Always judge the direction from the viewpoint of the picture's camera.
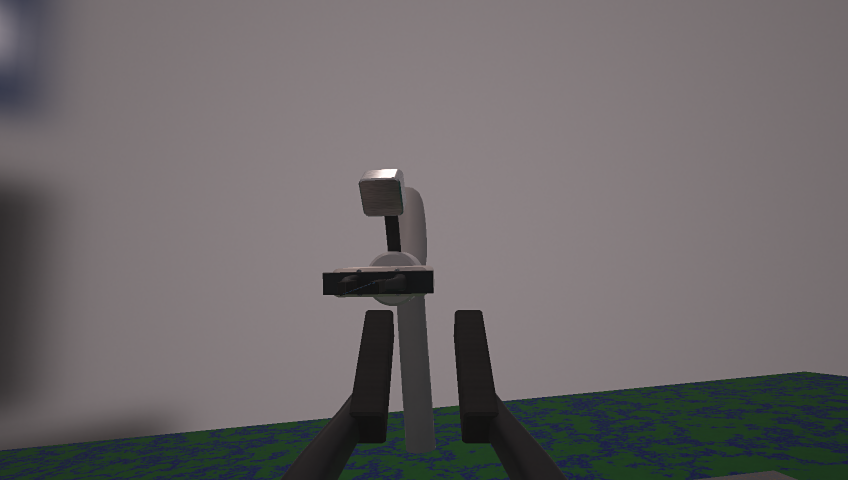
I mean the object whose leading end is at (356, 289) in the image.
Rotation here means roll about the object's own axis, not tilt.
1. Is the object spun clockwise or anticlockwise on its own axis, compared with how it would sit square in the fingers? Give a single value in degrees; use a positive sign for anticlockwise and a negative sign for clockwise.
18.7
